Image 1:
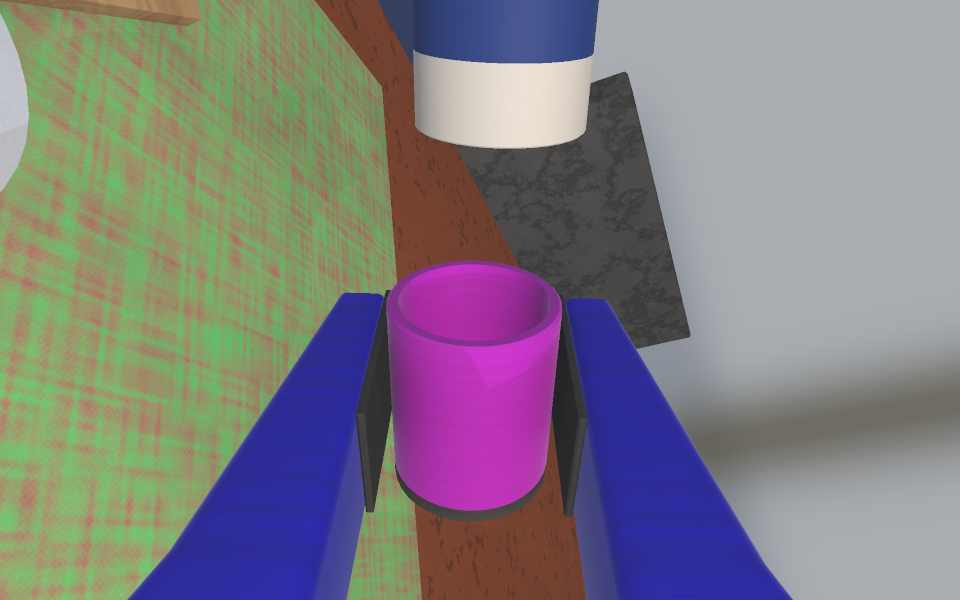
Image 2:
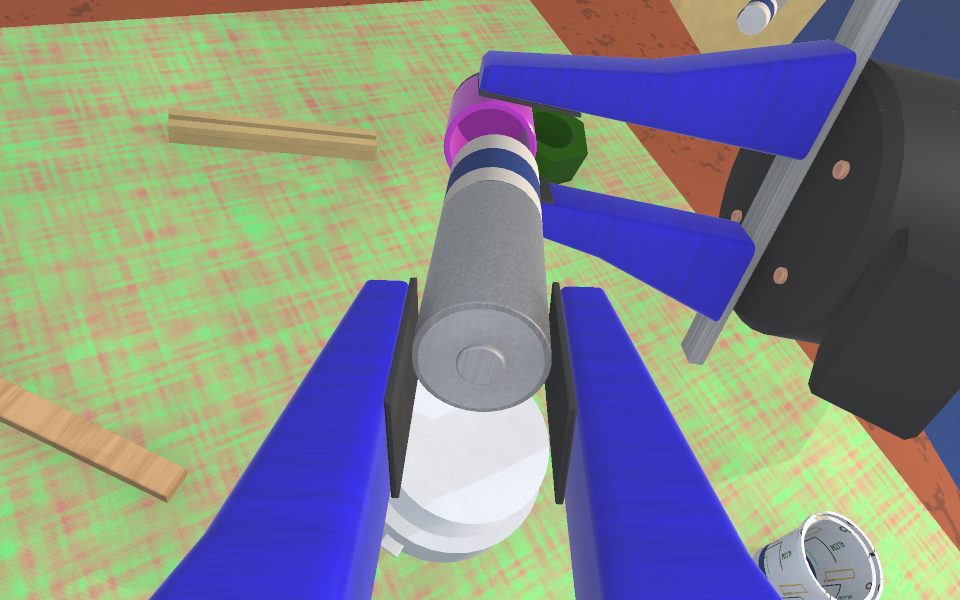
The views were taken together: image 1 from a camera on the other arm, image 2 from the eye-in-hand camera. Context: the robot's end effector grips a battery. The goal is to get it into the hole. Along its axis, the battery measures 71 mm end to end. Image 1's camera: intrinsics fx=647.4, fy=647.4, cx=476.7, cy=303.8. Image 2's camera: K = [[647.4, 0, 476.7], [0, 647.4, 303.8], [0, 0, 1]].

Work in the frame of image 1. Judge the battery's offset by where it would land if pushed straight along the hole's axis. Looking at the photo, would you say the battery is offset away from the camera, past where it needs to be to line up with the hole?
No
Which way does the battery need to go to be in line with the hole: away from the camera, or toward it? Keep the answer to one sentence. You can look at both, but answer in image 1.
It needs to go away from the camera.
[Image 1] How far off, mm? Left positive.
-2.6 mm
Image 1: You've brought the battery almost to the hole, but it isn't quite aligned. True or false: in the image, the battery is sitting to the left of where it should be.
False
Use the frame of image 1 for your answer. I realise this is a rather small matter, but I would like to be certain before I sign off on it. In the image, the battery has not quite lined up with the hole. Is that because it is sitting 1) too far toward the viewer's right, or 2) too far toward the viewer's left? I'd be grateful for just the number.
1
